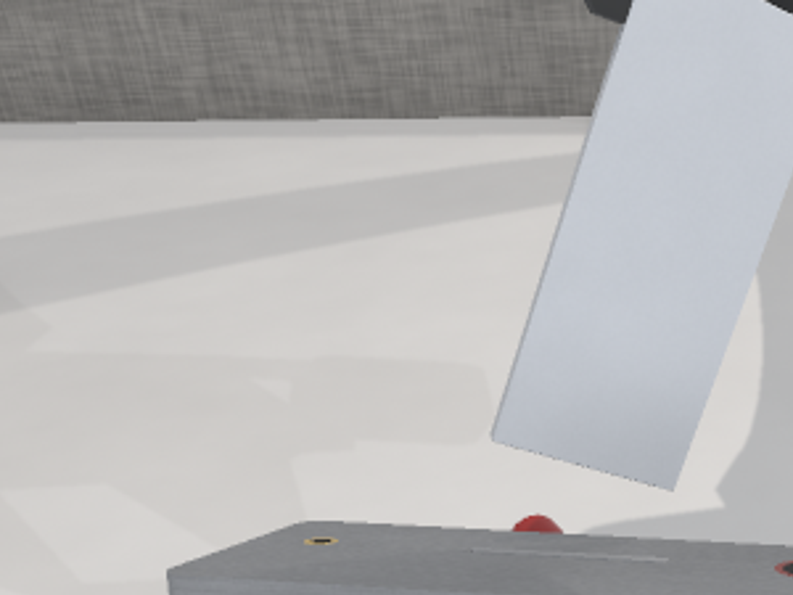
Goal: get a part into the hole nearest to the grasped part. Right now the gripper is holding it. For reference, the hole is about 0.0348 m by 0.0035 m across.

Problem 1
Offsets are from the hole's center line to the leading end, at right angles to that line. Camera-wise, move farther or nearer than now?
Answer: Nearer
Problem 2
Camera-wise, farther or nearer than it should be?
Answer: Farther
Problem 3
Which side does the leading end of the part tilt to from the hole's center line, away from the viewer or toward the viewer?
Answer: away
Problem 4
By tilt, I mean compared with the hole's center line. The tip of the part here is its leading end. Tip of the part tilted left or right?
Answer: Left
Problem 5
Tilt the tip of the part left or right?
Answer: Right
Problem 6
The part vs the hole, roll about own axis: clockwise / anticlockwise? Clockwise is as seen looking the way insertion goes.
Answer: anticlockwise
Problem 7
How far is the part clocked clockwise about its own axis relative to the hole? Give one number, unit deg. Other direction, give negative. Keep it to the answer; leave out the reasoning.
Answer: -29.6
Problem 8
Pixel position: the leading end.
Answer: (583, 464)
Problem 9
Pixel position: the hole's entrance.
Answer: (564, 555)
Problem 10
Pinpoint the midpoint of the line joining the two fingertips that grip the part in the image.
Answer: (725, 59)
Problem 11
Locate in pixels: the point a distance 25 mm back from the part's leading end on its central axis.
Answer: (630, 331)
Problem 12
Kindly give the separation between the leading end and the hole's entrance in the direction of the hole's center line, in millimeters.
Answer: 14.4
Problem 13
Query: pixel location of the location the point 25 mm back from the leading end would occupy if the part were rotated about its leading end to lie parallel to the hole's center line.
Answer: (581, 320)
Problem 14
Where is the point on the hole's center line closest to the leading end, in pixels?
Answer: (563, 472)
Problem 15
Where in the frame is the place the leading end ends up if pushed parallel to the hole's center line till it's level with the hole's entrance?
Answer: (584, 544)
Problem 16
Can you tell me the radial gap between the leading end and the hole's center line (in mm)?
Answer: 10.1
